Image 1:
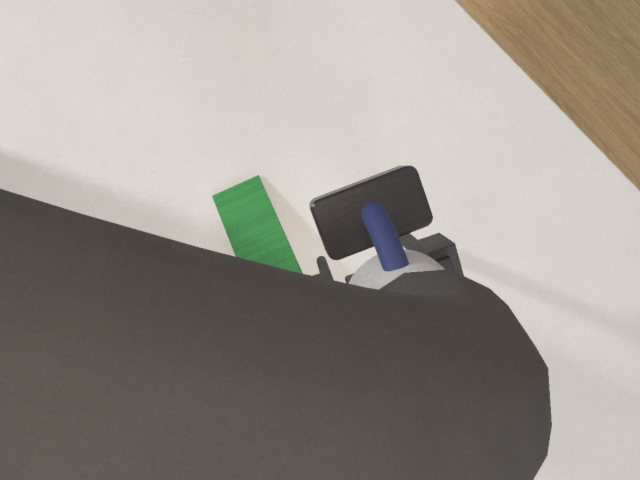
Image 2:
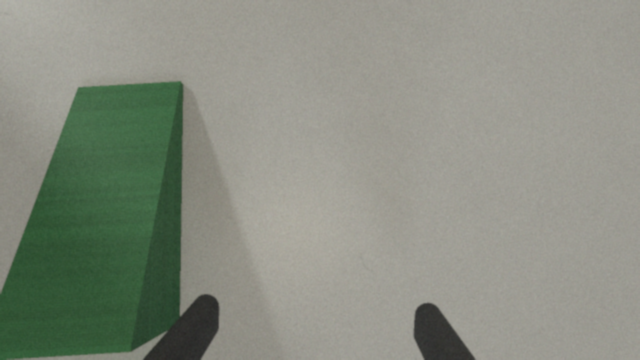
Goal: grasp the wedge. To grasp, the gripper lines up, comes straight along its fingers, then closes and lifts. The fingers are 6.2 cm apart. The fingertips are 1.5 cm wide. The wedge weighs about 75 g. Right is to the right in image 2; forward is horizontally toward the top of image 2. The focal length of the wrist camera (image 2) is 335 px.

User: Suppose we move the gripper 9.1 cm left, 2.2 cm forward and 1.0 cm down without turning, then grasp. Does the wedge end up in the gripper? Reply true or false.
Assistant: false

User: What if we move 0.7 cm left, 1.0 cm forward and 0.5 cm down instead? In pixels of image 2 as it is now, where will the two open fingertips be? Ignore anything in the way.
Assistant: (205, 280) and (388, 287)

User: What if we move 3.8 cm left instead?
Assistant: (101, 315) and (294, 323)

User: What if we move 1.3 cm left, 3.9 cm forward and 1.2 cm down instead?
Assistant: (201, 200) and (365, 206)
